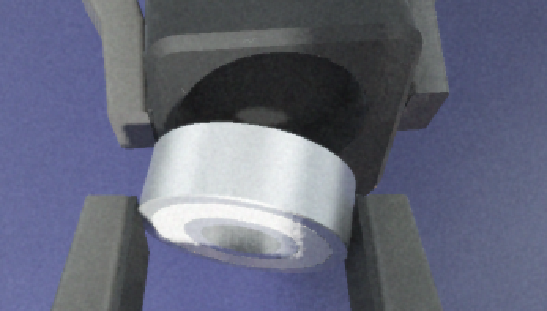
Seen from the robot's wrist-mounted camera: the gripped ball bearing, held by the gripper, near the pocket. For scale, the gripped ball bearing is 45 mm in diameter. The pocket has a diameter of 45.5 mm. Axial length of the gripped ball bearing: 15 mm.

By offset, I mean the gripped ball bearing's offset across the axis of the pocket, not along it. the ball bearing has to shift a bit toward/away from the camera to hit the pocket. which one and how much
away, 2.1 mm
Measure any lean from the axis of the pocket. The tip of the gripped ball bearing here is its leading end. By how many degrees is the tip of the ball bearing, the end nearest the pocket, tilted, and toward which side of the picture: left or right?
16° to the right
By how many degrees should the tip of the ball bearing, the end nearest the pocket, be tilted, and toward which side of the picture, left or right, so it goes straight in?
16° to the left
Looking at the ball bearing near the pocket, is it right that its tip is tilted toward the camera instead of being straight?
Yes
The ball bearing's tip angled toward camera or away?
toward
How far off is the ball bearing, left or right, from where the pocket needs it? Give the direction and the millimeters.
5.9 mm left
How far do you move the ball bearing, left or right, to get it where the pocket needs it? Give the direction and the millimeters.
5.9 mm right
